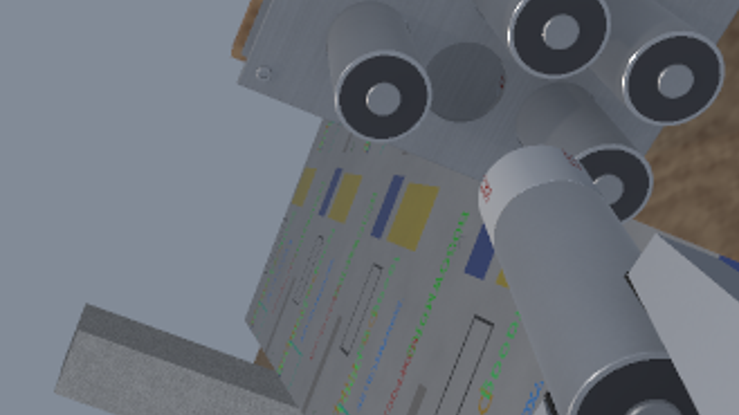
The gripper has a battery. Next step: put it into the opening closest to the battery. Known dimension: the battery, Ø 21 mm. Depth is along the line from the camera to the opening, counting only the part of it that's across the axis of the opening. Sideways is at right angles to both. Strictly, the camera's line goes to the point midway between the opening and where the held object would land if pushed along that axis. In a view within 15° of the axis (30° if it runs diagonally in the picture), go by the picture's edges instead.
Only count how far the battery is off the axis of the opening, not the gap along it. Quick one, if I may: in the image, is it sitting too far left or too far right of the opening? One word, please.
right
